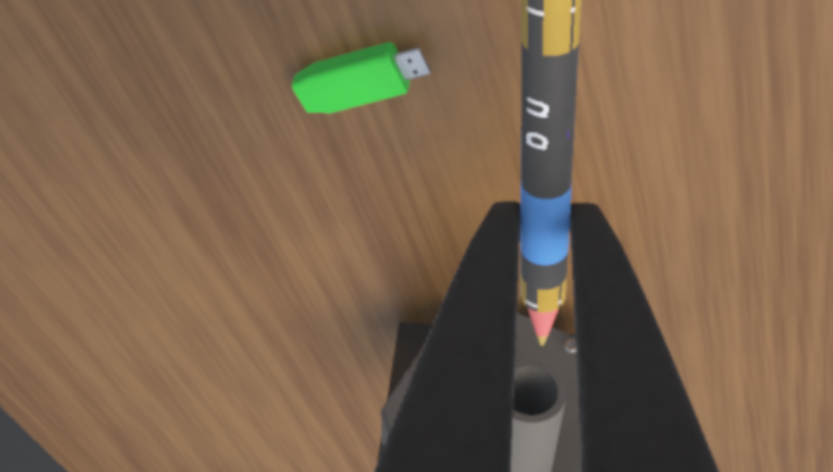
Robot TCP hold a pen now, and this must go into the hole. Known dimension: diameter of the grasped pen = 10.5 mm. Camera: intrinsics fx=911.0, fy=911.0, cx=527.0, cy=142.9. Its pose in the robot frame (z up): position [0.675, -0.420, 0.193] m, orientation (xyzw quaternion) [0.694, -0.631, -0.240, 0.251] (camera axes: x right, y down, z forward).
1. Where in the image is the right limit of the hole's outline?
[558, 395]

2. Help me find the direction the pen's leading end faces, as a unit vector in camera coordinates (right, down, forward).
[-0.01, 0.75, 0.66]

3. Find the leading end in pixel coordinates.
[541, 343]

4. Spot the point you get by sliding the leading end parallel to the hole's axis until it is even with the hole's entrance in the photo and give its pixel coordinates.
[537, 371]

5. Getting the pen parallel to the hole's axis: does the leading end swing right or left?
Left

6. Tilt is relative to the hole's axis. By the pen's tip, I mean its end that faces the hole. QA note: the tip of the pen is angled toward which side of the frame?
Right

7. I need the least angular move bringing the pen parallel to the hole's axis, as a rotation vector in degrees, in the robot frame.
[0, 1, -5]

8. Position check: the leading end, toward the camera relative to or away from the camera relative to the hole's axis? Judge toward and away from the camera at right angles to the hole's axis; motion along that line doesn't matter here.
Away

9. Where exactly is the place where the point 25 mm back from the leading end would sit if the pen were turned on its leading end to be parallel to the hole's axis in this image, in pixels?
[552, 276]

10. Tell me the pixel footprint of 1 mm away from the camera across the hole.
3.4

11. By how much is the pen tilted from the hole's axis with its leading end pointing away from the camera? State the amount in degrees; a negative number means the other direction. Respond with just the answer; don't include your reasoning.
+1

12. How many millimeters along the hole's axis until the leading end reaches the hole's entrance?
12 mm

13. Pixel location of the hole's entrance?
[530, 390]

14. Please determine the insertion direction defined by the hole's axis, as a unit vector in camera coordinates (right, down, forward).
[-0.09, 0.75, 0.65]

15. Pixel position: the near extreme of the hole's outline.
[526, 415]

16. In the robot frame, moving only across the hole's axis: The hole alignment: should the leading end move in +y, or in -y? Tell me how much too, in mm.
2 mm +y

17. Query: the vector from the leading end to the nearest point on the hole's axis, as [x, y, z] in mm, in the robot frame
[0.0, 1.8, 5.8]
